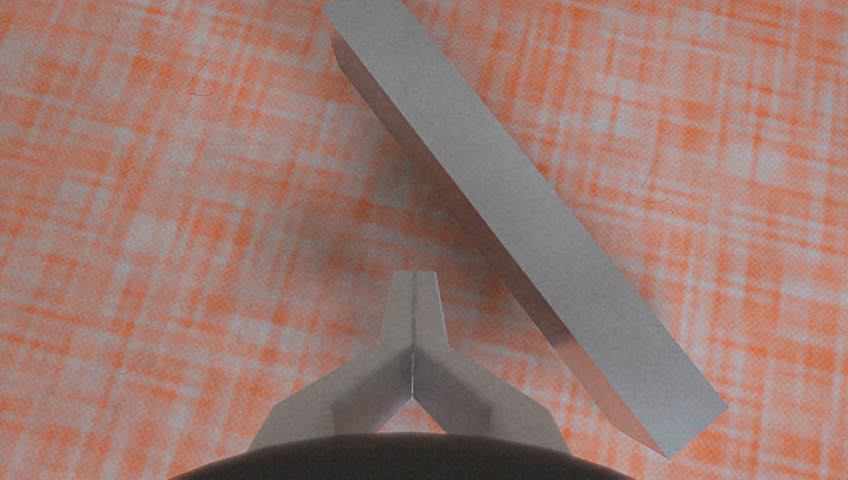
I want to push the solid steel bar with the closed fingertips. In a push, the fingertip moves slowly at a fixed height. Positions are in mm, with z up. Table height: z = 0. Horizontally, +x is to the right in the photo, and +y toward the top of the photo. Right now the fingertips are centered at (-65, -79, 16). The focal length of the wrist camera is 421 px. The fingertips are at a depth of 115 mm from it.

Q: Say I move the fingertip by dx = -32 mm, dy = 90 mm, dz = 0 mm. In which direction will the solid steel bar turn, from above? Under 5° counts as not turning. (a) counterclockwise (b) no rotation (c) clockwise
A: b
